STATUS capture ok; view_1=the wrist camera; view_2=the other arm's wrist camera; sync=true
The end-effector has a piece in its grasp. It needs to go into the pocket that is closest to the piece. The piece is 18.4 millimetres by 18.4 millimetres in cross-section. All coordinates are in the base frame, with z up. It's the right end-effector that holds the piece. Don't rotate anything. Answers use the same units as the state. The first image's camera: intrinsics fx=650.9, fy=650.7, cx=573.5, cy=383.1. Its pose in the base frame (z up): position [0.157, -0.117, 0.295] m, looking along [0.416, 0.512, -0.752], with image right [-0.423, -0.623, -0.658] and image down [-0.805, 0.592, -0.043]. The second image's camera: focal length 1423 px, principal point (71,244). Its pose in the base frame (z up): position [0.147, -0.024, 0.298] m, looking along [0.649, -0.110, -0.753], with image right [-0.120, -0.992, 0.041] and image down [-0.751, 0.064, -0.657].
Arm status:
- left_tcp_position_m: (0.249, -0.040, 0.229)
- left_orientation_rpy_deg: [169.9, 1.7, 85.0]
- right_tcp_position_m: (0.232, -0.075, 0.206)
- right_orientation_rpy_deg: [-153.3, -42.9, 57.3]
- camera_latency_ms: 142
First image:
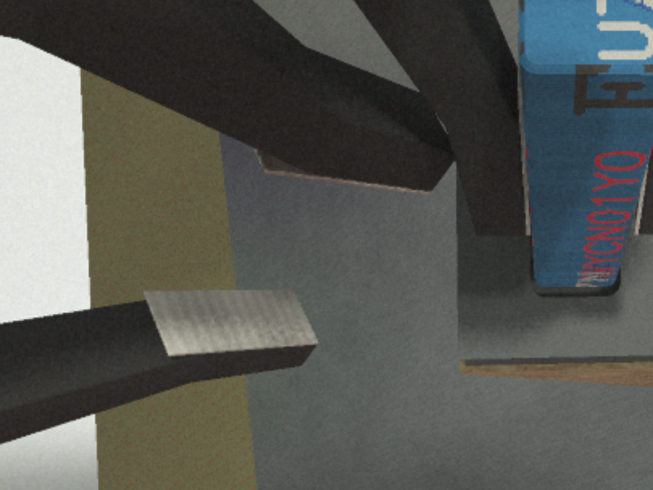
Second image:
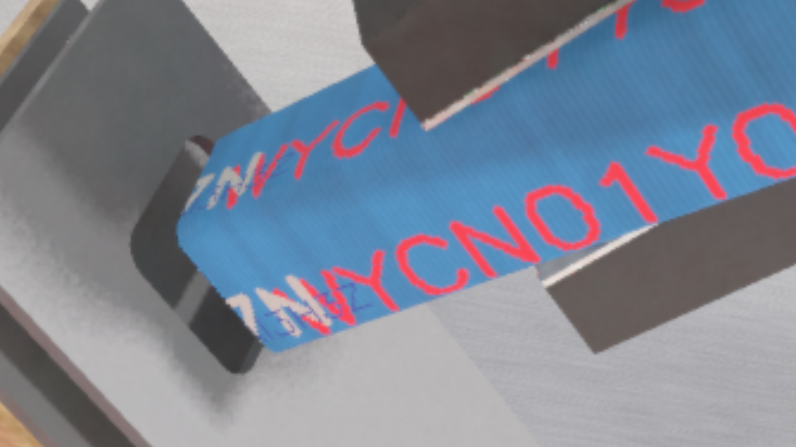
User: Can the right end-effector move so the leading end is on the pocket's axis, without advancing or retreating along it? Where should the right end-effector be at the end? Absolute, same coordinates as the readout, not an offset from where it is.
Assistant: (0.232, -0.075, 0.206)

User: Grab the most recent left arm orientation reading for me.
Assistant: [169.9, 1.7, 85.0]
